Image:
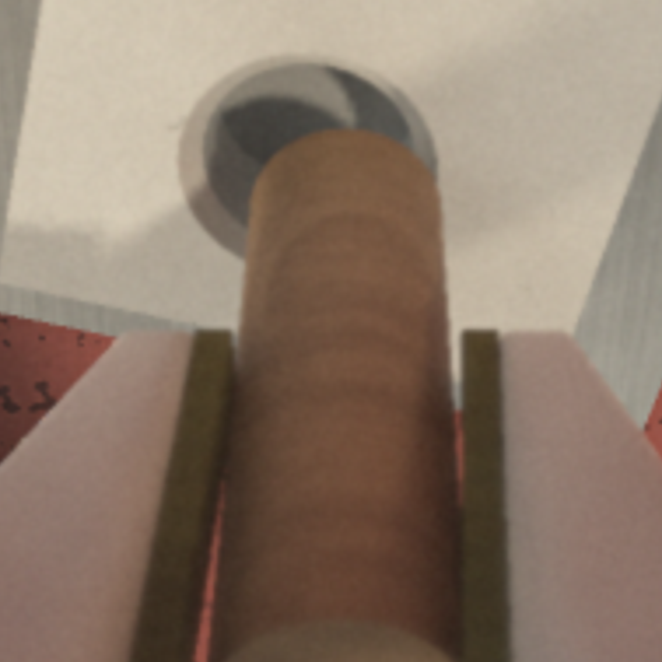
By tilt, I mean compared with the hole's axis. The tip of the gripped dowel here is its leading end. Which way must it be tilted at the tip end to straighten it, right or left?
right
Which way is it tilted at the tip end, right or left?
left
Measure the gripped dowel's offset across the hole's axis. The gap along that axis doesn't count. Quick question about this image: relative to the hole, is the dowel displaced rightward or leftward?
It's displaced rightward.
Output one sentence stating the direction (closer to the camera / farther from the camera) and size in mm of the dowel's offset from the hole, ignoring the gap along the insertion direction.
The dowel is 2.7 mm farther from the camera.
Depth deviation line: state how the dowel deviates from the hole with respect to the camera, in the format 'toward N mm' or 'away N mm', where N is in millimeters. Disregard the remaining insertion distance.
away 2.7 mm
